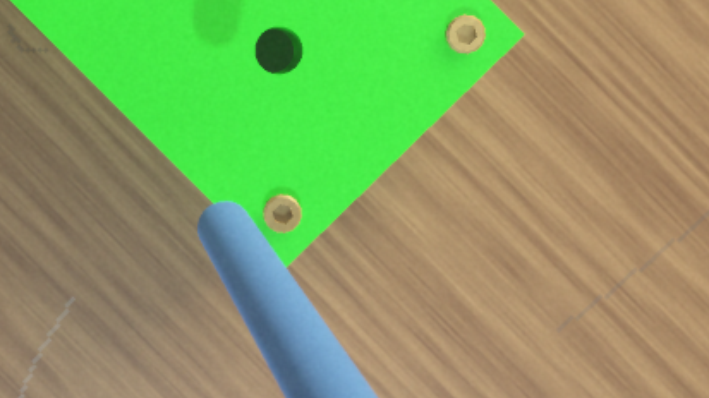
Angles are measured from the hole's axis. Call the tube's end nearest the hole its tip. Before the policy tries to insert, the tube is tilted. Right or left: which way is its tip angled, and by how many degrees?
Left, 10 degrees

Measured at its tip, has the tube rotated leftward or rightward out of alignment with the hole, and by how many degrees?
Leftward, 10°

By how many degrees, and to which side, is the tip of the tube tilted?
10° to the left

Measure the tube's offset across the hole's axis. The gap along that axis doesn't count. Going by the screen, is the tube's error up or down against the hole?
The error is down on the screen.

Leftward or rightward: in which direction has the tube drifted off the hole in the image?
Leftward

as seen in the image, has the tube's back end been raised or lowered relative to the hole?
it's been lowered.
